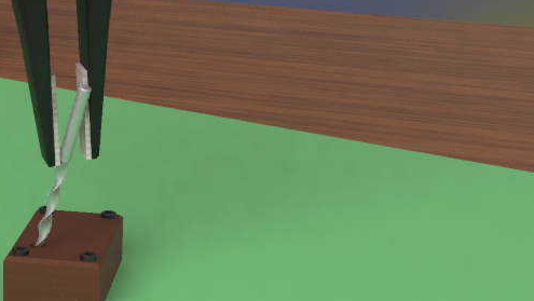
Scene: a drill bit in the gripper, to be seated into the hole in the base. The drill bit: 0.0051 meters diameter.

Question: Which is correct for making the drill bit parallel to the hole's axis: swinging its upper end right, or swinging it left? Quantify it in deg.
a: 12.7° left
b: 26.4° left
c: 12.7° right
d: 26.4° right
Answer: a
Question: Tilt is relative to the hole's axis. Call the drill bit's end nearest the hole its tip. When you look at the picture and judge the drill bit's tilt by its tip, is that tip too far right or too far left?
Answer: The tip is too far left.
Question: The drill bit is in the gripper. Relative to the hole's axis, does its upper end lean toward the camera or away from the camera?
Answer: Toward
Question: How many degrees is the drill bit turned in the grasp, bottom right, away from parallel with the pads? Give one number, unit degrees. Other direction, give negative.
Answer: -15.0
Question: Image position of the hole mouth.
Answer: (37, 245)
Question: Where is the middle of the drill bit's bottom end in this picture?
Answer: (39, 243)
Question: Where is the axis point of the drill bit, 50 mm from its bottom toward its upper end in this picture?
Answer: (70, 136)
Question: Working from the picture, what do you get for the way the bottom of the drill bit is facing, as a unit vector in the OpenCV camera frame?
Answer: [-0.24, 0.86, 0.45]
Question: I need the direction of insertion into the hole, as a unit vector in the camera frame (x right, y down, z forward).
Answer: [-0.02, 0.98, 0.21]
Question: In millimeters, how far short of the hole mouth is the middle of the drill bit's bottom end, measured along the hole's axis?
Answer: 1.8 mm
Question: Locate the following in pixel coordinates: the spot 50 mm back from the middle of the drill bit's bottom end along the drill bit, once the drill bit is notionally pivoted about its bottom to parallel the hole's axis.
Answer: (41, 119)
